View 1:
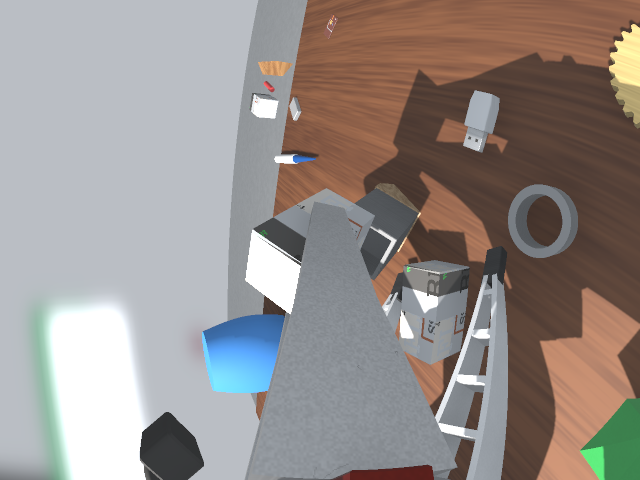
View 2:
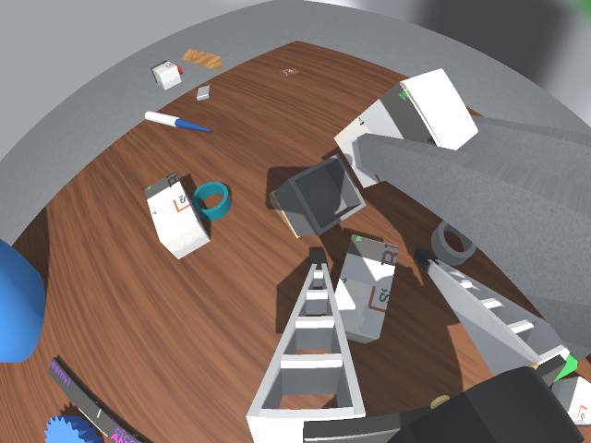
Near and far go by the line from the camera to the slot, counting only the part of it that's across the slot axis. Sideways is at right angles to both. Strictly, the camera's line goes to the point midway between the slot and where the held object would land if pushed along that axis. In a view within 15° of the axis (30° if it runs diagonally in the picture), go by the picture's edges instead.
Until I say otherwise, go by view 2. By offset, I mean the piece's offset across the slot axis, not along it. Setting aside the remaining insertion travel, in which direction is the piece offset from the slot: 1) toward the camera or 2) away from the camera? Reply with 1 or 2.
2
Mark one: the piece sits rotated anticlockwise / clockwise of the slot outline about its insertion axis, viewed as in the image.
anticlockwise
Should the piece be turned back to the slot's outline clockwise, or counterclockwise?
clockwise
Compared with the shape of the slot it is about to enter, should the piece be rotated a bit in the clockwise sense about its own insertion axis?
Yes
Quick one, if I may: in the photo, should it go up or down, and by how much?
Down, 10.0 mm
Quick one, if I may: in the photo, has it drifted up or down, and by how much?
Up, 10.0 mm
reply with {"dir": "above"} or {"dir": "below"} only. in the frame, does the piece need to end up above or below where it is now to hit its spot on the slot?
{"dir": "below"}
